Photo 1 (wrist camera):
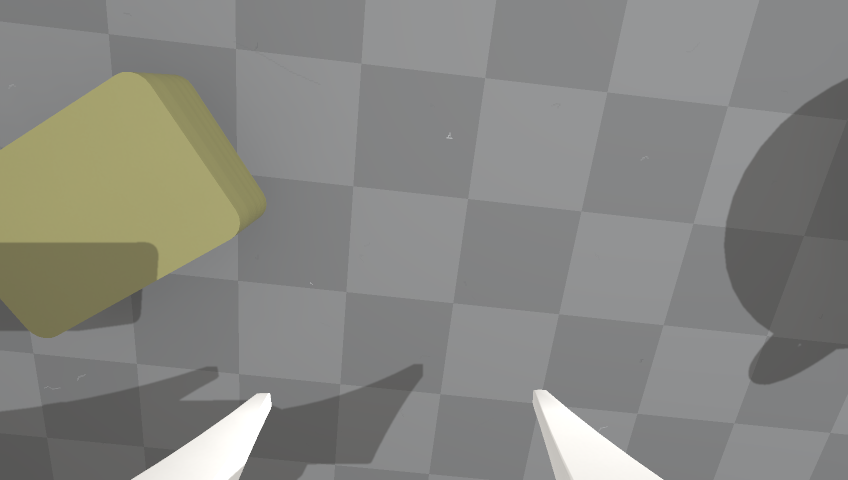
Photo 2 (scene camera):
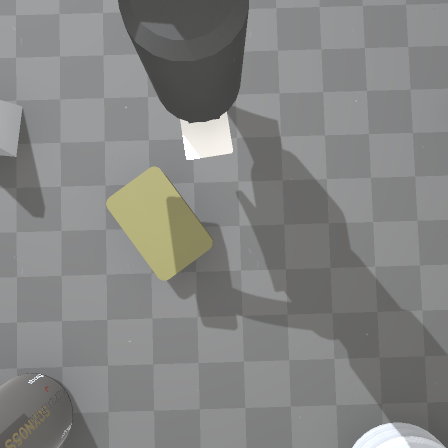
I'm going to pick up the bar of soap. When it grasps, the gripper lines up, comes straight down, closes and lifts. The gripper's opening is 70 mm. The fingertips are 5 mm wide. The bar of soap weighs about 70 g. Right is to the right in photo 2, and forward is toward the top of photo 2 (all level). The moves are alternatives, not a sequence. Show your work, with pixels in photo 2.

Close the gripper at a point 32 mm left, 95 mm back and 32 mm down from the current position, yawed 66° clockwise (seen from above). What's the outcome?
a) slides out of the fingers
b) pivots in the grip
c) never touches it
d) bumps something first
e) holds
Open fingertips: (125, 249) and (198, 201)
Their height above the table: 10 mm
Way in: clear.
The fingers overlap it by 13 mm from their tips.
Width at the pads: 49 mm
Once gripped, the pads press on it head-on.
Weight: about 70 g
Center of mass: (162, 223), 1 mm horizontally from the middle of where it's gripped
The pads can hold that.
Answer: e

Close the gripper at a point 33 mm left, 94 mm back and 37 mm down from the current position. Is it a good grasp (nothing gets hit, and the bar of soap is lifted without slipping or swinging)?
Open fingertips: (155, 181) and (168, 266)
Their height above the table: 5 mm
Way in: a finger hits the bar of soap at (152, 177).
Answer: No.

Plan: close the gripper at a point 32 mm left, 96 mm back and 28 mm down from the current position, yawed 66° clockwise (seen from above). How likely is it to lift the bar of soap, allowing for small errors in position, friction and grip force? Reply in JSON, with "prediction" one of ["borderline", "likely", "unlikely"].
Open fingertips: (123, 249) and (198, 200)
Their height above the table: 14 mm
Way in: clear.
The fingers overlap it by 9 mm from their tips.
Width at the pads: 49 mm
Once gripped, the pads press on it head-on.
Weight: about 70 g
Center of mass: (162, 223), 2 mm horizontally from the middle of where it's gripped
The pads can hold that.
Answer: {"prediction": "likely"}

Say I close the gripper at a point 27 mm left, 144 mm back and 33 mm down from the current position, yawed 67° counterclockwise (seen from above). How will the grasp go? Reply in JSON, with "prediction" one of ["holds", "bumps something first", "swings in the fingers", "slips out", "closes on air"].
Open fingertips: (125, 275) and (211, 296)
Their height above the table: 10 mm
Way in: clear.
Between the pads: nothing. They close 3 mm to the side of it.
Answer: {"prediction": "closes on air"}

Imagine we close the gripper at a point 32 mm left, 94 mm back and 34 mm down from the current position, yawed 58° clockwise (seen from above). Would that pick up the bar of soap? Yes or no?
Open fingertips: (129, 252) and (195, 194)
Their height above the table: 9 mm
Way in: clear.
The fingers overlap it by 14 mm from their tips.
Width at the pads: 50 mm
Once gripped, the pads press on it about 5° from head-on.
Weight: about 70 g
Center of mass: (162, 223), 1 mm horizontally from the middle of where it's gripped
The pads can hold that.
Answer: Yes

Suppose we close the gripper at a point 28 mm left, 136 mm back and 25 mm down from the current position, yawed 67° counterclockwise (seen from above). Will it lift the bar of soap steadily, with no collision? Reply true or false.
Open fingertips: (121, 265) and (209, 287)
Their height above the table: 18 mm
Way in: clear.
The fingers overlap it by 5 mm from their tips.
They meet a corner or a slope.
That's too steep for friction to hold.
Answer: false

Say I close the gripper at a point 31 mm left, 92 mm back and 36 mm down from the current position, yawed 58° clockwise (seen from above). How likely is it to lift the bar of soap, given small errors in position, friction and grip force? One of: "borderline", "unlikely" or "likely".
Open fingertips: (131, 248) and (196, 192)
Their height above the table: 6 mm
Way in: clear.
The fingers overlap it by 17 mm from their tips.
Width at the pads: 50 mm
Once gripped, the pads press on it about 5° from head-on.
Weight: about 70 g
Center of mass: (162, 223), 2 mm horizontally from the middle of where it's gripped
The pads can hold that.
Answer: likely

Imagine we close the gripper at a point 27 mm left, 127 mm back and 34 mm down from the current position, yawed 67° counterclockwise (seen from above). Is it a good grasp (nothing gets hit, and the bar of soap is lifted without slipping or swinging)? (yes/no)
Open fingertips: (126, 254) and (211, 275)
Their height above the table: 8 mm
Way in: clear.
The fingers overlap it by 14 mm from their tips.
They meet a corner or a slope.
That's too steep for friction to hold.
Answer: no
